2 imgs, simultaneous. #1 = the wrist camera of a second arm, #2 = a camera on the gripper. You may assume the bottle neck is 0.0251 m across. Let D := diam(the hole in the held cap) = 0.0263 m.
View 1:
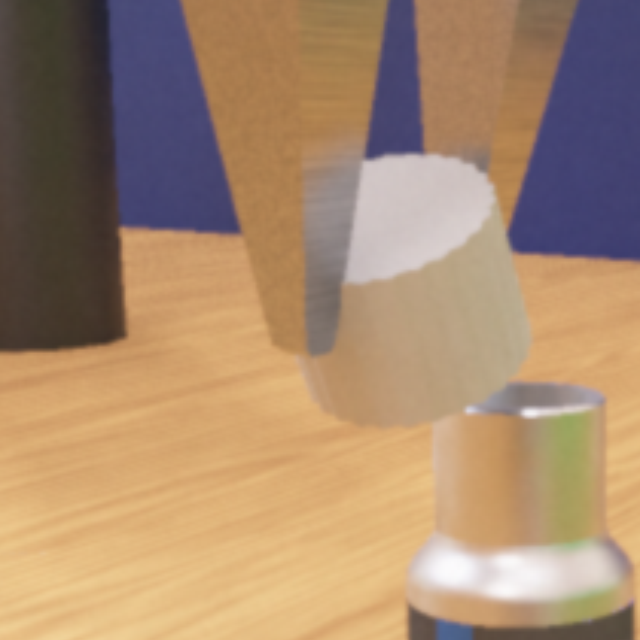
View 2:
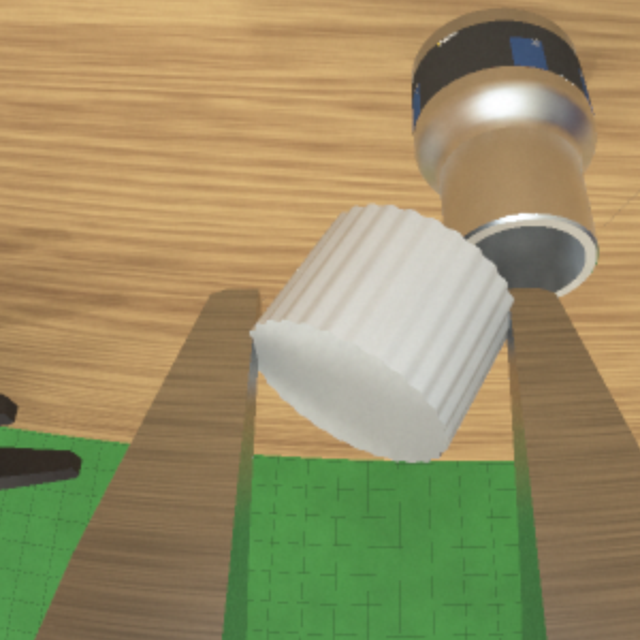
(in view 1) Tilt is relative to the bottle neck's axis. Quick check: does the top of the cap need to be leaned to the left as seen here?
No.
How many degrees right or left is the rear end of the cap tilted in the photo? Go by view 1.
12.6° left.
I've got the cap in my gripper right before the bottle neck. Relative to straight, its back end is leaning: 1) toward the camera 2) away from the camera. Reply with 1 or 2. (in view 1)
1
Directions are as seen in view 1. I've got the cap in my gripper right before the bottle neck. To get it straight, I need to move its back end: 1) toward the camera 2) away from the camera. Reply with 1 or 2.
2
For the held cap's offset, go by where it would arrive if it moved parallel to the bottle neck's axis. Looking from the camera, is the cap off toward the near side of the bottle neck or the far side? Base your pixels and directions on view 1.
Near side
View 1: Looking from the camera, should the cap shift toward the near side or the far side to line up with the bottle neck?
Far side
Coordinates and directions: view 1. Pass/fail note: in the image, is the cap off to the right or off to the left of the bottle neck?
Off to the left
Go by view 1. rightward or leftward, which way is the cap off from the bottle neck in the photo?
leftward
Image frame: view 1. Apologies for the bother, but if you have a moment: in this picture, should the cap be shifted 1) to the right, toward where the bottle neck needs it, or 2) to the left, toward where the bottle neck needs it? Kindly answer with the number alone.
1
